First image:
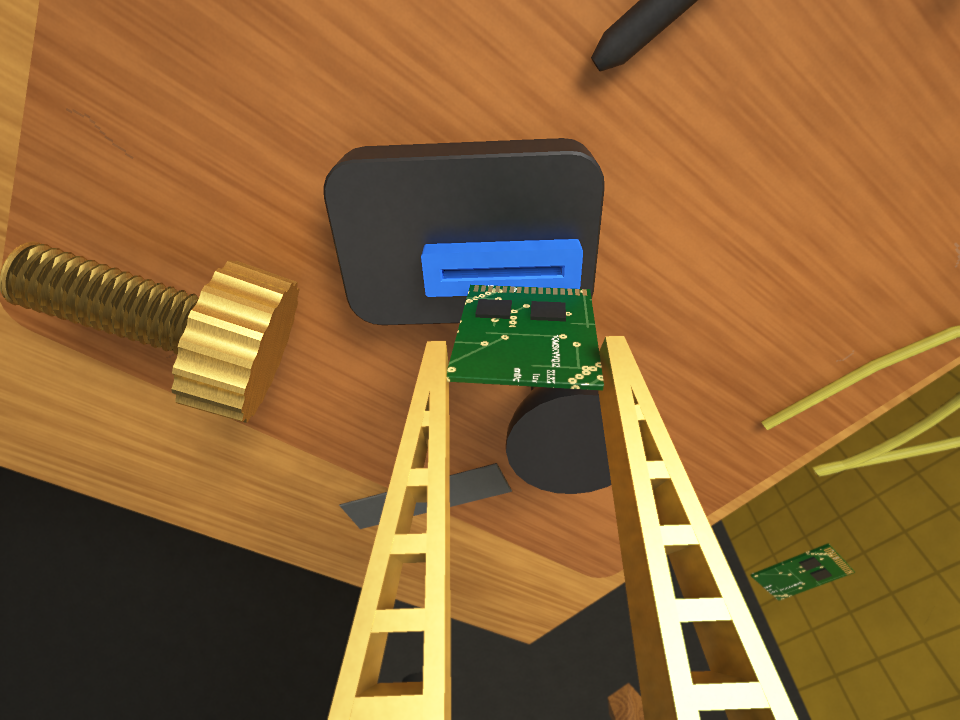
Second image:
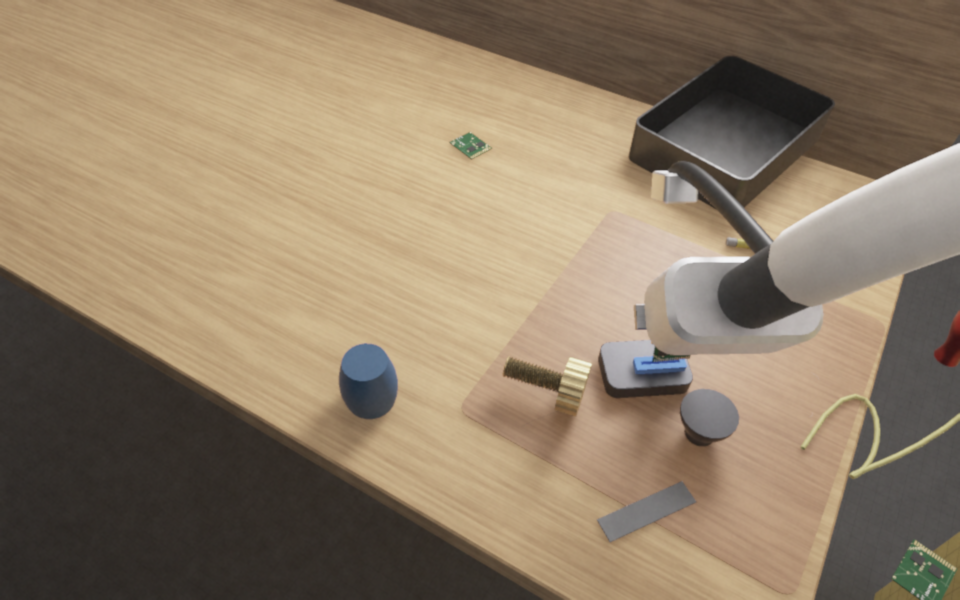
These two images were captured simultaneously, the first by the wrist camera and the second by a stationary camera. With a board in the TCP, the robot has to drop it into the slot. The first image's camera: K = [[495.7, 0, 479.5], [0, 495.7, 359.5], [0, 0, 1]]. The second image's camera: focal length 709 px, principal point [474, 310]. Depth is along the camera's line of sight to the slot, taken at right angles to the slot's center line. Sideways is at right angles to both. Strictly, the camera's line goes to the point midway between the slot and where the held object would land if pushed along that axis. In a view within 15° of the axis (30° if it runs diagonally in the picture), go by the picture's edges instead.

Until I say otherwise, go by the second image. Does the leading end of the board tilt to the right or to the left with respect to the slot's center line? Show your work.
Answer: Leading end at [670, 359]
10 mm back along its center line: [672, 353]
If it were straight, that would be at [673, 353]
The difference has a component of 1.0 px to the left
At about 1.18 px/mm, that's 1.0 / 1.18 = 0.8 mm
Its back end leans asin(0.8 / 10) = 5° that way, so its leading end points to the right
Answer: Right
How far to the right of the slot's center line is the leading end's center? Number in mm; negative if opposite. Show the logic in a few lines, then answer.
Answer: Leading end at [670, 359], slot at [660, 362]
Gap along the axis ≈ 5.7 mm
Pushed straight in, it lands at [669, 363]
Its miss has a component of 8.8 px to the right
Scale that way ≈ 1.15 px/mm
Offset = 8.8 / 1.15 = 7.7 mm
Answer: 7.7
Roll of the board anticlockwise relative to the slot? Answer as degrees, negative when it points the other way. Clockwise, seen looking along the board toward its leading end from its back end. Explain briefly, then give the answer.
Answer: Across its leading end, its midline runs from [651, 361] to [689, 358]
Matched to the slot, that would run from [652, 362] to [689, 357]
So it's rolled about 1° clockwise
Answer: -1
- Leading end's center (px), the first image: [529, 289]
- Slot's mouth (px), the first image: [502, 273]
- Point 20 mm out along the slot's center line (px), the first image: [503, 308]
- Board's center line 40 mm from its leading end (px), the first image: [523, 375]
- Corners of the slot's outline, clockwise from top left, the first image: [441, 271], [562, 267], [562, 276], [442, 279]
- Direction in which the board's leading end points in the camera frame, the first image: [0.11, -0.59, 0.80]
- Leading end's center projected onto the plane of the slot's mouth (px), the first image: [528, 279]
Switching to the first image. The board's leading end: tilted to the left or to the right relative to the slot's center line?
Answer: Right
